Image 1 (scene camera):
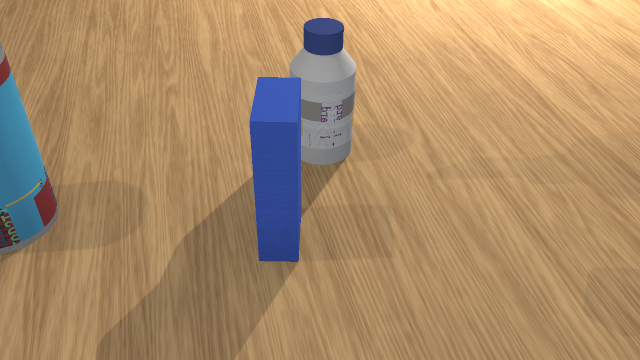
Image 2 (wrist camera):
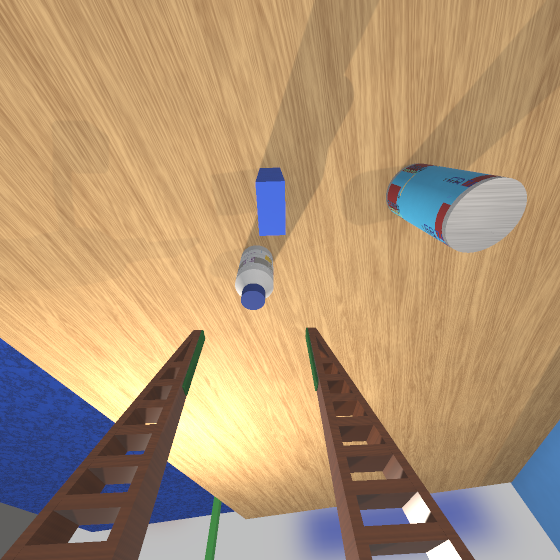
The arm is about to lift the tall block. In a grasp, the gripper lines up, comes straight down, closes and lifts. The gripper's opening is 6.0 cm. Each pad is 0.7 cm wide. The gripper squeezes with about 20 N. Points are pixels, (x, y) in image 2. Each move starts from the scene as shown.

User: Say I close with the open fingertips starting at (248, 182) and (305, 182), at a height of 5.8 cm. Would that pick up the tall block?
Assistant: Yes.

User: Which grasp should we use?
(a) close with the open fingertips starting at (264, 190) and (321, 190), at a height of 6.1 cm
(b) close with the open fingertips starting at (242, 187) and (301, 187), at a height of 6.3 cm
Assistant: (b)

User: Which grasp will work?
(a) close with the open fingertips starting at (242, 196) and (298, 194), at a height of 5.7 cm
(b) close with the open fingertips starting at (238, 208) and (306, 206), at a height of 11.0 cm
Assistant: (a)

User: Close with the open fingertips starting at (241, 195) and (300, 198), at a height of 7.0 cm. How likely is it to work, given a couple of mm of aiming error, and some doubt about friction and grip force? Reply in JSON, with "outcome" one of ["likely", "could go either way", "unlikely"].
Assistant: {"outcome": "likely"}

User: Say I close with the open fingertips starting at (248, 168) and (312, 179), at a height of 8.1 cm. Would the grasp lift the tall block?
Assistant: No.

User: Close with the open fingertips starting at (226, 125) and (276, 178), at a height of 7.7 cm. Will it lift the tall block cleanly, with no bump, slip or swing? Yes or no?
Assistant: No

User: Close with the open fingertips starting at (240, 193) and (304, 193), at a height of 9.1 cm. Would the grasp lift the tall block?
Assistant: Yes.

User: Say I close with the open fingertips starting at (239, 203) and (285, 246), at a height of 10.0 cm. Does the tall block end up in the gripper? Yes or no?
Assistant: No

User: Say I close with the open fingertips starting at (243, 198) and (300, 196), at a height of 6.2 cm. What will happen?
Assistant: It's held firmly, and lifts cleanly.
